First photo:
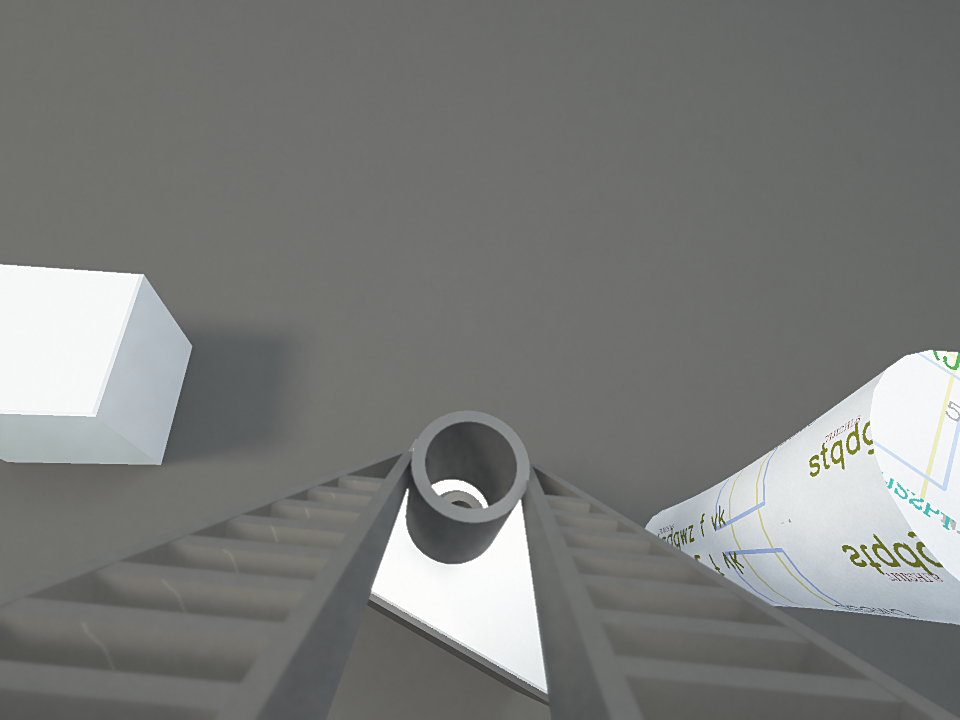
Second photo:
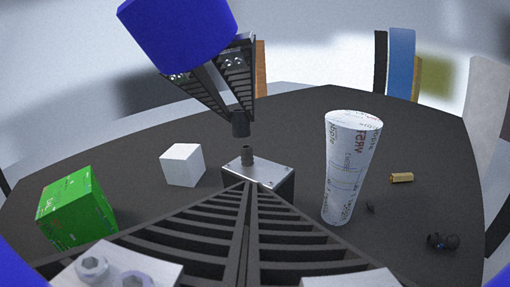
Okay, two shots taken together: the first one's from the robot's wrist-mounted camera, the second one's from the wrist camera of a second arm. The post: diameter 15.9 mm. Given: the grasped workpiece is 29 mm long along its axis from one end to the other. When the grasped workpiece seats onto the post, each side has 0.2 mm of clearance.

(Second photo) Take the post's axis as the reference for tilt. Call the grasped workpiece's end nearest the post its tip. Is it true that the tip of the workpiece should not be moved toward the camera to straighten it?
Yes
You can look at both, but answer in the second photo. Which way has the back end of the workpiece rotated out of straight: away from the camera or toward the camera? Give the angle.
Away from the camera, 6.8°
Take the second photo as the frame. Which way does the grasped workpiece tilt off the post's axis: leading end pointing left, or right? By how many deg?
Left, 2.0 degrees
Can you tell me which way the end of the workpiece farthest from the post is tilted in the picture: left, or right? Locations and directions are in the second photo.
Right
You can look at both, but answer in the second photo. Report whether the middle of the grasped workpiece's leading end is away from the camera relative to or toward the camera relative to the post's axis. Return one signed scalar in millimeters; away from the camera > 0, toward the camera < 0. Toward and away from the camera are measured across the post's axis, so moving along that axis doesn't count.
-1.6
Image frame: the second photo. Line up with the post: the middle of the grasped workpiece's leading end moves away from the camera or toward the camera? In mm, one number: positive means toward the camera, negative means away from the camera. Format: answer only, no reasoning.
-1.6
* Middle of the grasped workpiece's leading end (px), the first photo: (452, 515)
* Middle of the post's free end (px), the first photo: (459, 516)
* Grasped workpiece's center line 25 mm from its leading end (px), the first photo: (468, 470)
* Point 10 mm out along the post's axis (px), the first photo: (464, 508)
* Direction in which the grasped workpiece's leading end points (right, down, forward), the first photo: [-0.16, 0.57, 0.81]
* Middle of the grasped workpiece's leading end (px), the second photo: (241, 135)
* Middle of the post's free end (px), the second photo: (246, 146)
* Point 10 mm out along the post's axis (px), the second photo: (245, 138)
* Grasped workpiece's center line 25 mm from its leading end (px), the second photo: (240, 113)
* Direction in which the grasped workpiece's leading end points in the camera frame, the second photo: [0.04, 0.94, 0.33]
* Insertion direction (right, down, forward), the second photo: [0.06, 0.90, 0.44]
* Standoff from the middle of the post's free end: 15.4 mm
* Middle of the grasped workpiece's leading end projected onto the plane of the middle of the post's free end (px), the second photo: (242, 147)
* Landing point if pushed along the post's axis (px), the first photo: (445, 527)
